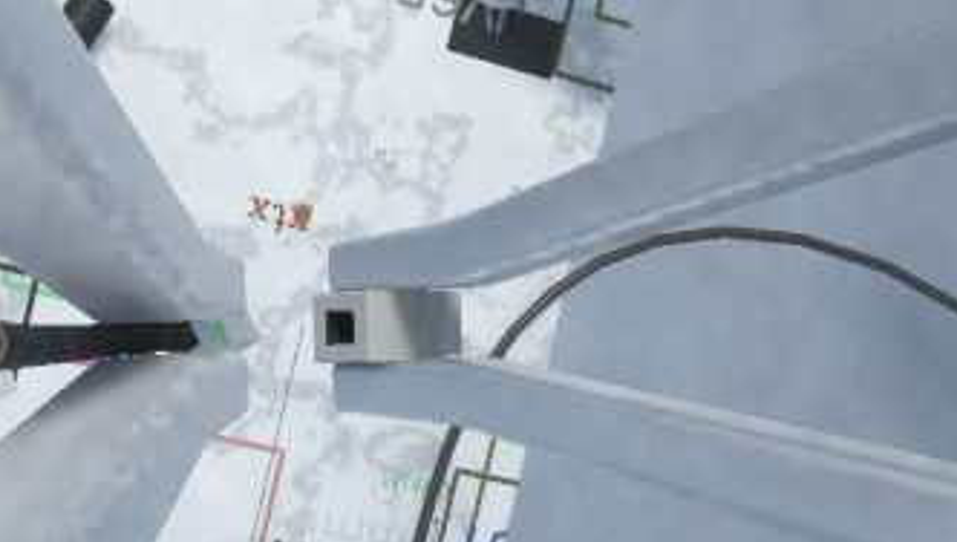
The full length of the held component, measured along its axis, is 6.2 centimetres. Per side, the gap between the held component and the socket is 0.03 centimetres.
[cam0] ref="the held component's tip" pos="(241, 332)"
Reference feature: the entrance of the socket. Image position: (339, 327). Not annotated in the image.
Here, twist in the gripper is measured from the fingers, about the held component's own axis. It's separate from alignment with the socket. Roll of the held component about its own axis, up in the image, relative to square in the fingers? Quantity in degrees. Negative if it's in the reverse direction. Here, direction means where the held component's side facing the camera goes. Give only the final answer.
27

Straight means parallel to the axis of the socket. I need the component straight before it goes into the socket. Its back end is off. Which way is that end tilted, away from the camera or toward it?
Toward the camera.

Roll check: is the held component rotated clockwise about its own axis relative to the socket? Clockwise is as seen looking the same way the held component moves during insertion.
No

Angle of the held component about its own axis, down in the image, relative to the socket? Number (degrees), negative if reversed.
-27

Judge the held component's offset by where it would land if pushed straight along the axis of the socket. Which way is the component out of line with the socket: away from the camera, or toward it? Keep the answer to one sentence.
It is out of line toward the camera.

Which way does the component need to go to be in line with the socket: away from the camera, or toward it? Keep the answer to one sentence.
It needs to go away from the camera.

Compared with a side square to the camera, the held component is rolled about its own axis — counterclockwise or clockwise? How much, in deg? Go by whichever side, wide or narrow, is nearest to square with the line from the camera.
25° counterclockwise

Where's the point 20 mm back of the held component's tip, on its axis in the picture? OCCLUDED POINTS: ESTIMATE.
(161, 337)

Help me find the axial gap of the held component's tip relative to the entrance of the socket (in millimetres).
28.4

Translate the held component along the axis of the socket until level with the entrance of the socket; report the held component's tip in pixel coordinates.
(360, 328)

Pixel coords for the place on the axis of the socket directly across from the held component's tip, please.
(220, 331)
